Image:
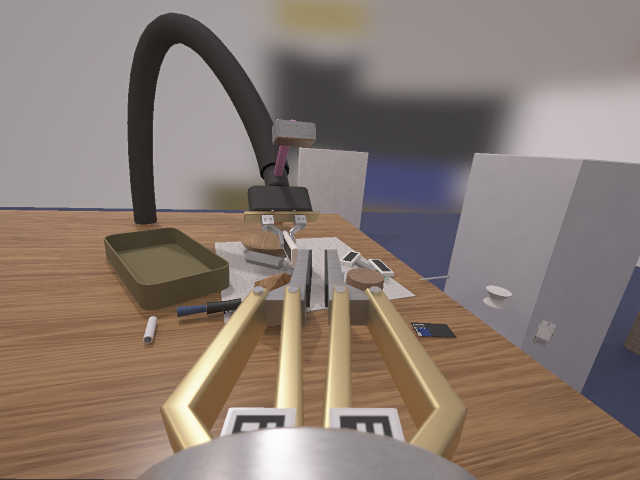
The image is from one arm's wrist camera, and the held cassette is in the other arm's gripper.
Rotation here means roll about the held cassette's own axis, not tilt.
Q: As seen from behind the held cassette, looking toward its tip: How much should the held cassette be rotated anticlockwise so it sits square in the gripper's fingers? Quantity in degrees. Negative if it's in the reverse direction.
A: 1
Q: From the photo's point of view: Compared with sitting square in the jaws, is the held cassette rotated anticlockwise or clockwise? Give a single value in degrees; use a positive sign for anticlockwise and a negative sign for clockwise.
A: 1
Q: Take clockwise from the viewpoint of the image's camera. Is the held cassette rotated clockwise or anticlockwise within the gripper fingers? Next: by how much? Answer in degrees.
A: 1 degree anticlockwise
